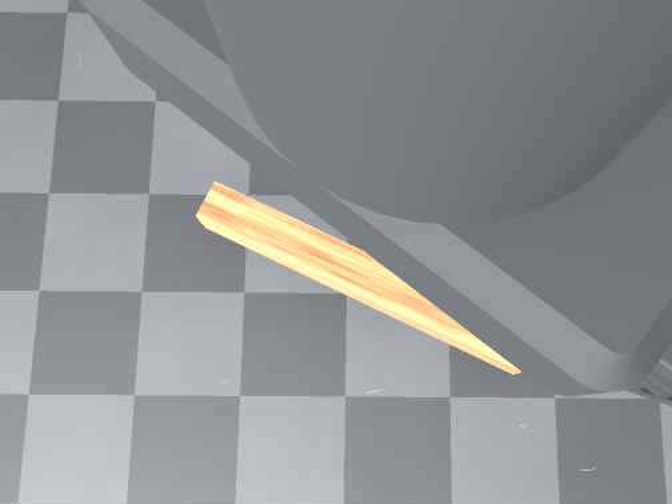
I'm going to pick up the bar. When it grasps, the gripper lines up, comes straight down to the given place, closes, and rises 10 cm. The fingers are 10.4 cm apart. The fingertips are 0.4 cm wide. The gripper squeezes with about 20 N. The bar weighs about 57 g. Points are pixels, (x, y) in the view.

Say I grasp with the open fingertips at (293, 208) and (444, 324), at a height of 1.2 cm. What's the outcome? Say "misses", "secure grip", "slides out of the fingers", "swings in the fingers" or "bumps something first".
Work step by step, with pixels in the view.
Way in: a finger hits the bar at (456, 324).
Answer: bumps something first
